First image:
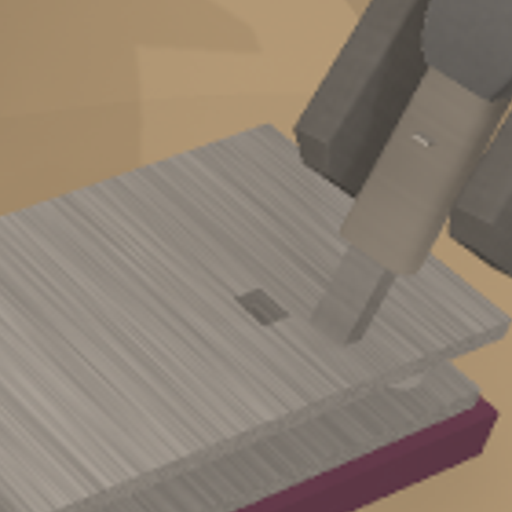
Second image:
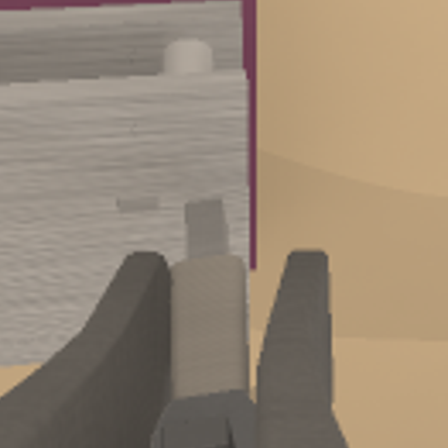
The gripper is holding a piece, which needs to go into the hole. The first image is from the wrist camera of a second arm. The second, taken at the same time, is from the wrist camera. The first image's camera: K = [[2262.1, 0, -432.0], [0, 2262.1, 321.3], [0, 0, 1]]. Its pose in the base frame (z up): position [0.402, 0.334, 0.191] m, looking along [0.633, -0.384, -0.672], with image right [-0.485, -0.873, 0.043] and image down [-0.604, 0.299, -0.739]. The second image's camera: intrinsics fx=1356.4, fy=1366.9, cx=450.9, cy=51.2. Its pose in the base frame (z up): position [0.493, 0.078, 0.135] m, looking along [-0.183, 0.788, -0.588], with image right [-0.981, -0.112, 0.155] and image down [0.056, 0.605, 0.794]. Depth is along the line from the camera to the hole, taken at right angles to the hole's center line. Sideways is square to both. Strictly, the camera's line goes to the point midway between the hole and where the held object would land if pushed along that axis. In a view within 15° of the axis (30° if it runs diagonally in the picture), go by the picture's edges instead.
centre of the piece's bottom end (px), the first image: [334, 331]
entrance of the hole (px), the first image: [261, 307]
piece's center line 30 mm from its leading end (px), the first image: [499, 30]
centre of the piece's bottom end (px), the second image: [205, 209]
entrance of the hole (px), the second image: [139, 205]
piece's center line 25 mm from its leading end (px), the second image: [212, 408]
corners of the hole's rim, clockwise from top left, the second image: [117, 198], [158, 195], [160, 211], [119, 214]
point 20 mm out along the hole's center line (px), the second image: [143, 387]
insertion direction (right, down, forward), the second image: [-0.16, -0.79, 0.59]
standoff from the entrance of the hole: 2 mm
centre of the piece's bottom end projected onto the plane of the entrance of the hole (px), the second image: [204, 192]
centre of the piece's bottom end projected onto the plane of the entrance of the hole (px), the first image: [328, 348]
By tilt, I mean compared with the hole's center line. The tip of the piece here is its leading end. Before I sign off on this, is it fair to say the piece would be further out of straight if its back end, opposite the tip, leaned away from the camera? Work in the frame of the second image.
No
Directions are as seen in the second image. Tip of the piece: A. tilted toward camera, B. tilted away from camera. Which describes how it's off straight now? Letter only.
B
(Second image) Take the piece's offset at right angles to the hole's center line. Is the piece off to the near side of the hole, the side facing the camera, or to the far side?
near
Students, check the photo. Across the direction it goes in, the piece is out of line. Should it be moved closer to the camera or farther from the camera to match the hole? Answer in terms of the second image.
Farther
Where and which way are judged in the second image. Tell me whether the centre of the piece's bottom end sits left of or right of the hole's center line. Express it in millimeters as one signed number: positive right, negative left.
7
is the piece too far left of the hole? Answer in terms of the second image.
no
